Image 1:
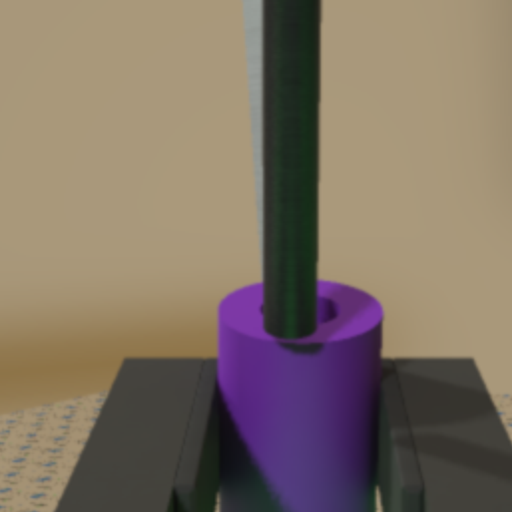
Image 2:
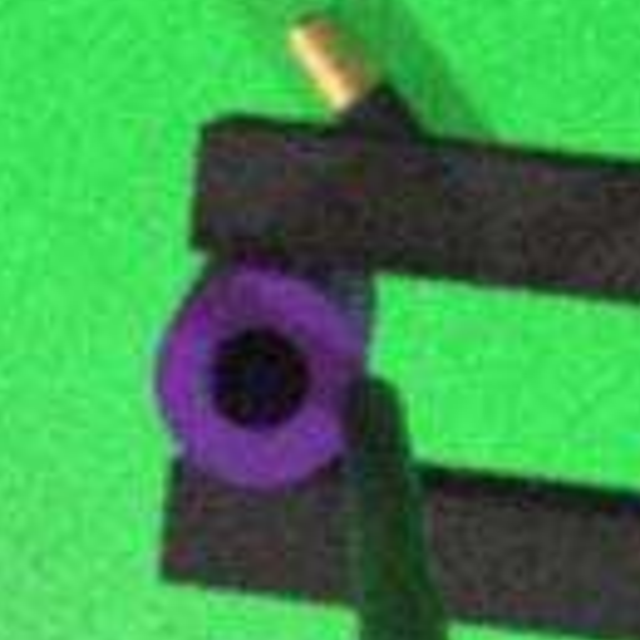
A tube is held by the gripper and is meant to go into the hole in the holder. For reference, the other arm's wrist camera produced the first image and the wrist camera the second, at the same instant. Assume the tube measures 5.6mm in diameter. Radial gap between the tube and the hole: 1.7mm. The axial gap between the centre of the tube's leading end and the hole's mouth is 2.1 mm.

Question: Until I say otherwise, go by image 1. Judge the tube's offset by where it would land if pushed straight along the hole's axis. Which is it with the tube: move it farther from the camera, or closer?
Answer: Move it farther from the camera, 10 mm.
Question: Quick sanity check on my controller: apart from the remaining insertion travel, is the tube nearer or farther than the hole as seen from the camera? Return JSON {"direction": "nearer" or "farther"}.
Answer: {"direction": "nearer"}
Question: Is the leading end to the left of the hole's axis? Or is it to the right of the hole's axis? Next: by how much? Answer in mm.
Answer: left, 1 mm
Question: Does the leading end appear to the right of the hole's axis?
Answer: no
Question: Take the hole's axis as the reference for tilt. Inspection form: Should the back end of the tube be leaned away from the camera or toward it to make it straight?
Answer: The back end should be leaned 3° away from the camera.
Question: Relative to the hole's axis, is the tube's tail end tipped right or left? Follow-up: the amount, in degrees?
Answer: 0°
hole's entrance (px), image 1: (300, 309)
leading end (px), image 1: (290, 327)
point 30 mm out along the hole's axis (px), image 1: (304, 37)
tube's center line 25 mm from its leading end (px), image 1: (291, 91)
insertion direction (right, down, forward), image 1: [-0.01, 0.94, 0.35]
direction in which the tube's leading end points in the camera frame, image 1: [-0.01, 0.92, 0.39]
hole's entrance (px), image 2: (258, 379)
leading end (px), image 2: (371, 407)
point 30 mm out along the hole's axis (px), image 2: (236, 441)
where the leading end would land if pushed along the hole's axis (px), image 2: (371, 403)
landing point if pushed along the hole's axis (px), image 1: (290, 345)
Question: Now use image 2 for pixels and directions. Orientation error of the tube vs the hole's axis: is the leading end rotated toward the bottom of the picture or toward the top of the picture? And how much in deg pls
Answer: up, 1°
